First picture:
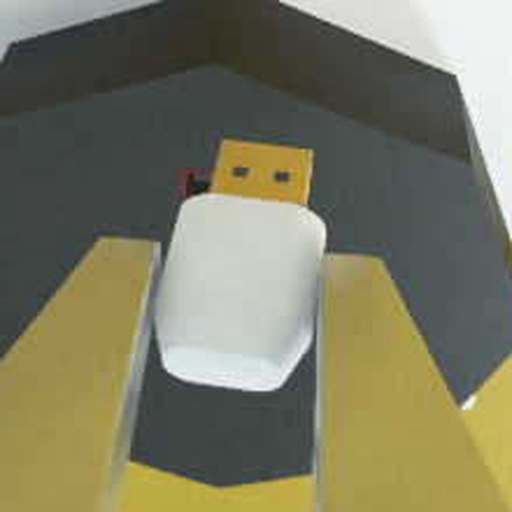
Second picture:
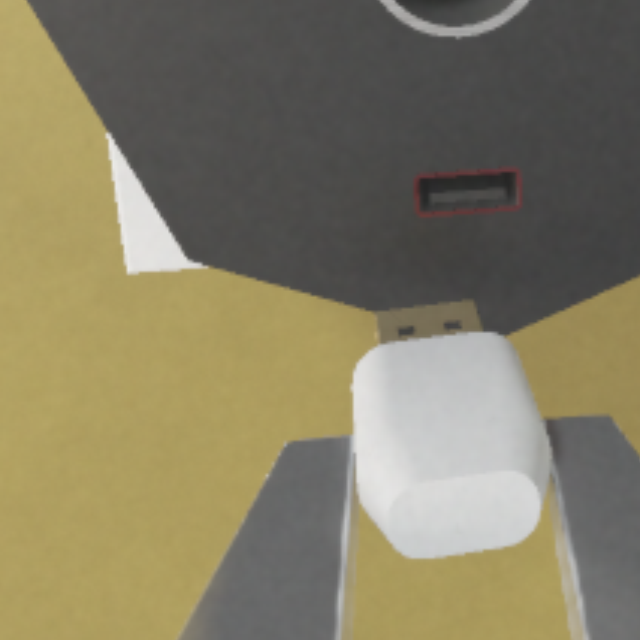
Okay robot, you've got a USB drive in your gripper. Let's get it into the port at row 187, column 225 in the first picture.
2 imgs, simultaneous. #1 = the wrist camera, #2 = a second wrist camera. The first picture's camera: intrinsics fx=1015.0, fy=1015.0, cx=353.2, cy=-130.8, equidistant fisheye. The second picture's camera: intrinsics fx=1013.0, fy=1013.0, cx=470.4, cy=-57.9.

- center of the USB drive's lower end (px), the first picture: (267, 155)
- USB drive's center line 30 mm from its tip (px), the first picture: (228, 340)
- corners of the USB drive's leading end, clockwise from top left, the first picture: (222, 137), (313, 149), (311, 172), (222, 161)
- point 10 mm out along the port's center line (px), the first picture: (219, 233)
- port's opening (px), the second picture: (468, 192)
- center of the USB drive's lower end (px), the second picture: (425, 322)
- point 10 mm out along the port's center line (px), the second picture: (473, 234)
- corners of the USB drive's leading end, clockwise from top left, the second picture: (374, 310), (474, 298), (476, 333), (377, 346)
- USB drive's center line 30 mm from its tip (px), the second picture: (458, 484)
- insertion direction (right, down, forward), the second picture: [-0.06, -0.24, 0.97]
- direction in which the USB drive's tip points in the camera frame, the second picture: [-0.14, -0.12, 0.98]
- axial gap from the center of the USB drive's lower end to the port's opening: 8 mm
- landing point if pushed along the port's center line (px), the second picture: (424, 286)
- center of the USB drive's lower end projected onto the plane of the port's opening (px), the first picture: (270, 121)
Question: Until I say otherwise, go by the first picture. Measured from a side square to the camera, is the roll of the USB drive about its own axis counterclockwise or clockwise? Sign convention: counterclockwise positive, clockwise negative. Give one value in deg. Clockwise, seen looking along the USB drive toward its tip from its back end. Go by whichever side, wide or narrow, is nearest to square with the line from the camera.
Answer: 7
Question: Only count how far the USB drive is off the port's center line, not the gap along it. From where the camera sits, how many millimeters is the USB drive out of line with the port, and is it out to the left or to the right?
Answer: 5 mm, to the right
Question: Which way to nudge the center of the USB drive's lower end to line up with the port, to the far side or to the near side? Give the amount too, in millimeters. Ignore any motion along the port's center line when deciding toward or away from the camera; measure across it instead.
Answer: far side, 13 mm
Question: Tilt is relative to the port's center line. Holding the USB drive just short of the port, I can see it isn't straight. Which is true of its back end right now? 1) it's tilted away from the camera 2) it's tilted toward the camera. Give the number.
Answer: 1
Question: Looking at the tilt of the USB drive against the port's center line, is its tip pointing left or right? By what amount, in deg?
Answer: right, 4 degrees
